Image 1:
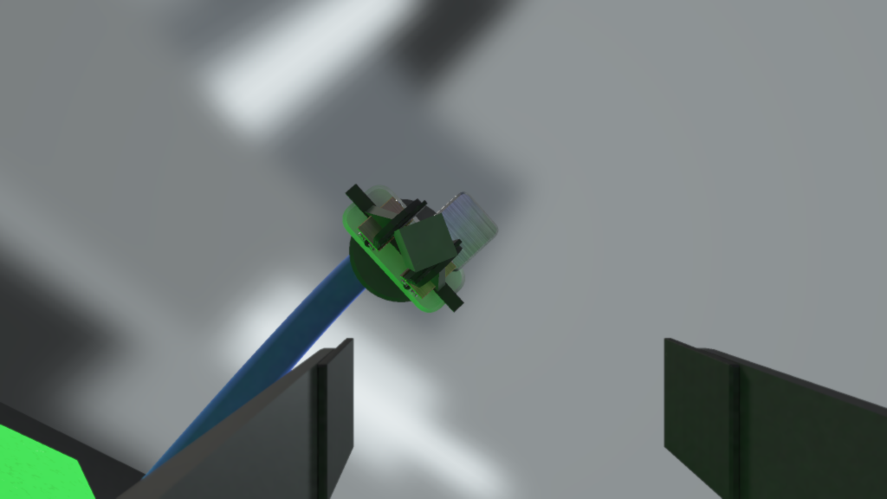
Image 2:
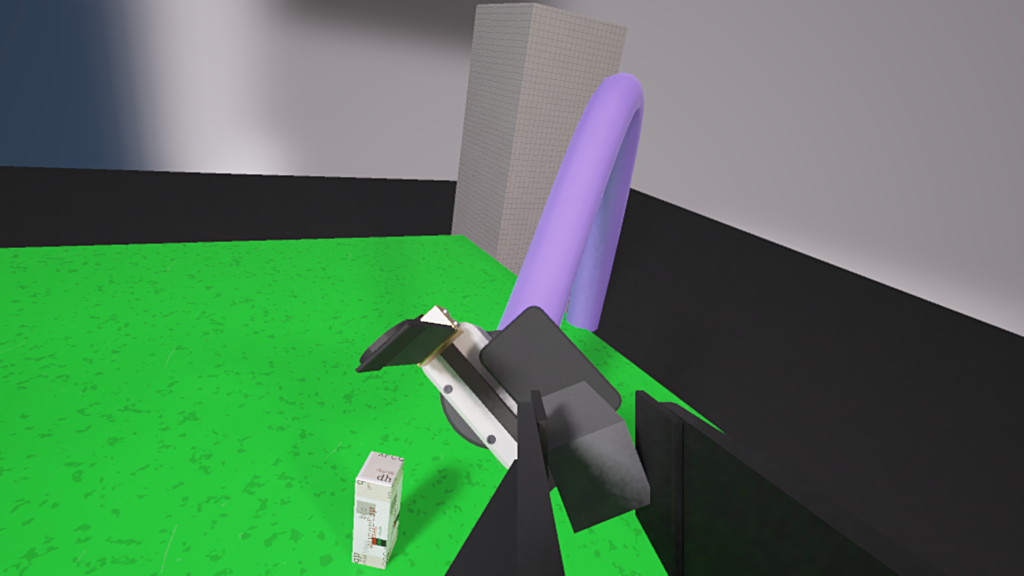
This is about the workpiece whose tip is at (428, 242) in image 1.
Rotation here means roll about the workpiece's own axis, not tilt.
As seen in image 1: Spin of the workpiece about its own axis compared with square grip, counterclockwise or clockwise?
Clockwise

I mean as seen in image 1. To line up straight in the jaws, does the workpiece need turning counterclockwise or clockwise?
Counterclockwise

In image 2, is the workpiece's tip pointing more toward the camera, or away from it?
Away

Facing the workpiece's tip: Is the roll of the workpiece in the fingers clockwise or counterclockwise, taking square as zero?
Clockwise

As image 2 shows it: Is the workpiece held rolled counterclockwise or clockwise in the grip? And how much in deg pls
Counterclockwise, 21 deg
